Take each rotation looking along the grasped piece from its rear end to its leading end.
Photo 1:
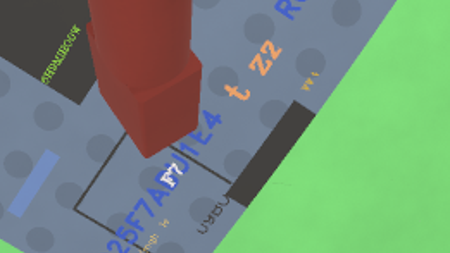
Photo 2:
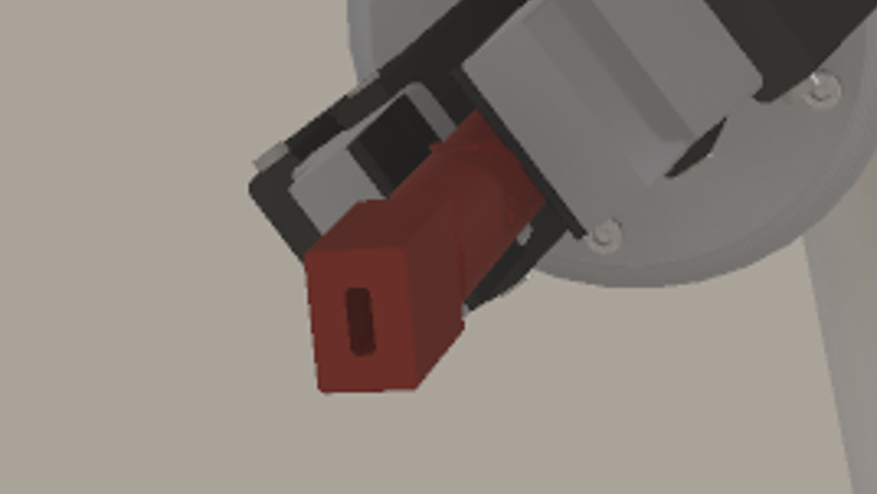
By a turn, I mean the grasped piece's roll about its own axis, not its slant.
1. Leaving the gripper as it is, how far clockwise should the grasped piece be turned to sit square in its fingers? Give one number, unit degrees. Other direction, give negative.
32
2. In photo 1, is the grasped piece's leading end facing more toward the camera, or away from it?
Away
